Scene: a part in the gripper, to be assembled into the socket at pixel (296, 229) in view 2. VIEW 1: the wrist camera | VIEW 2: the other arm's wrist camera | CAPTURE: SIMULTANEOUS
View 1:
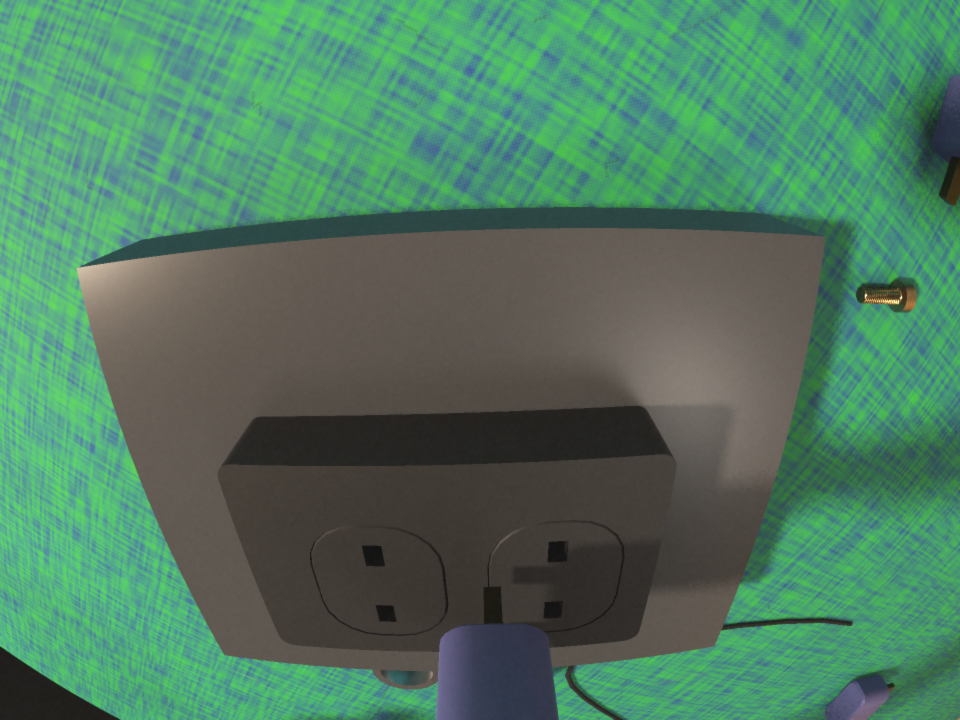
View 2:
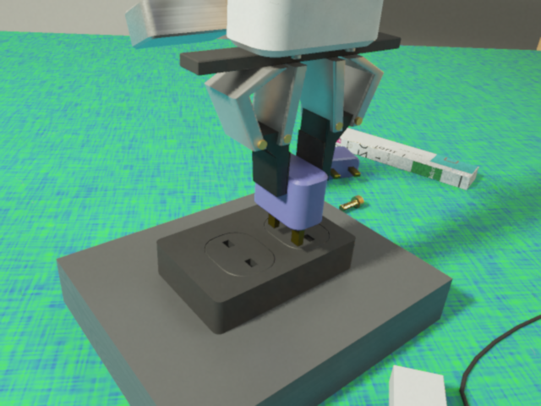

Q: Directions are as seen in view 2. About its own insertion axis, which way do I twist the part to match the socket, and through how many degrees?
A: Counterclockwise, through 2 degrees.
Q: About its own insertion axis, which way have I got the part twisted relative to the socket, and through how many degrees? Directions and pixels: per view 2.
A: Clockwise, through 2 degrees.
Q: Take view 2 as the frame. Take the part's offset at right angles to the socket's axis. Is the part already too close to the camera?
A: Yes
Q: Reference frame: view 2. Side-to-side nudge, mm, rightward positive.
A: 6.8 mm
